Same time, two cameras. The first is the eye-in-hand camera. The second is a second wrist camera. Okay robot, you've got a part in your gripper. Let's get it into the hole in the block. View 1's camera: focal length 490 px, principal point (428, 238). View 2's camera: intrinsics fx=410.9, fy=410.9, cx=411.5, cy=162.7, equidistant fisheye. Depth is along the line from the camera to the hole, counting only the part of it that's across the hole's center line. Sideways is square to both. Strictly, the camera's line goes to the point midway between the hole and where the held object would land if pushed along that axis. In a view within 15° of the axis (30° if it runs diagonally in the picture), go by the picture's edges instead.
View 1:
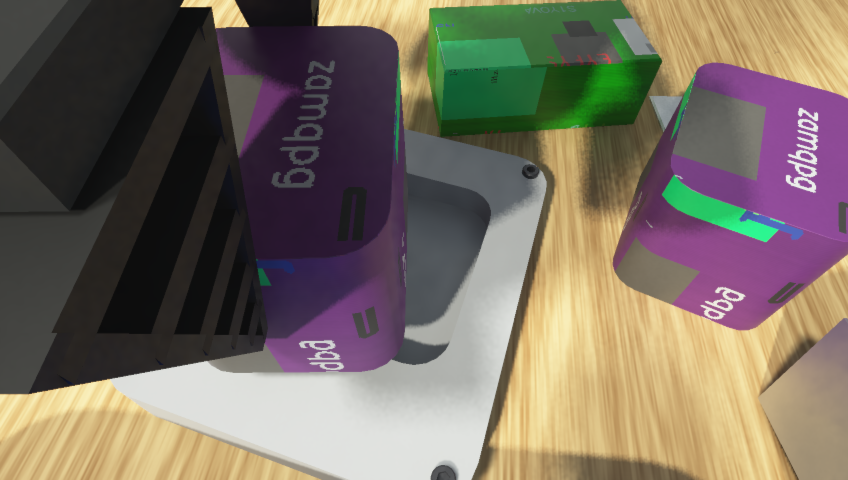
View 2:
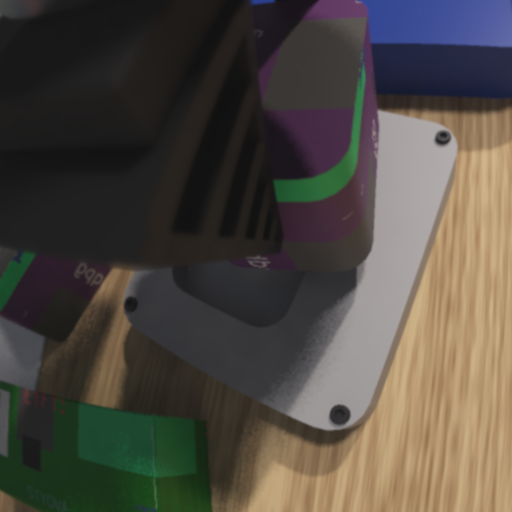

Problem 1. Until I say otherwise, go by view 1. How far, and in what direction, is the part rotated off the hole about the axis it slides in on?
19 degrees counterclockwise

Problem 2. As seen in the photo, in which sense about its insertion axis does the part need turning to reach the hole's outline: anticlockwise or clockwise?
clockwise

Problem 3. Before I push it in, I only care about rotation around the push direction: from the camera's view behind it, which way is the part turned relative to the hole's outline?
Counterclockwise

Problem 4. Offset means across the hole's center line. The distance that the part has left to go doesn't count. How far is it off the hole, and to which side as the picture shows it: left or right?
17.9 mm to the left

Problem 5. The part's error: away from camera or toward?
Toward the camera.

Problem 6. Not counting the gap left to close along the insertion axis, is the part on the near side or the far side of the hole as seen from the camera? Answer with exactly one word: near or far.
near

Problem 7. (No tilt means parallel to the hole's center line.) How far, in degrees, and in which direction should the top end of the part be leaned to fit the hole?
2° to the right

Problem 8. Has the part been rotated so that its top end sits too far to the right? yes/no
no

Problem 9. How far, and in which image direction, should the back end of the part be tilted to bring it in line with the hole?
2° to the right
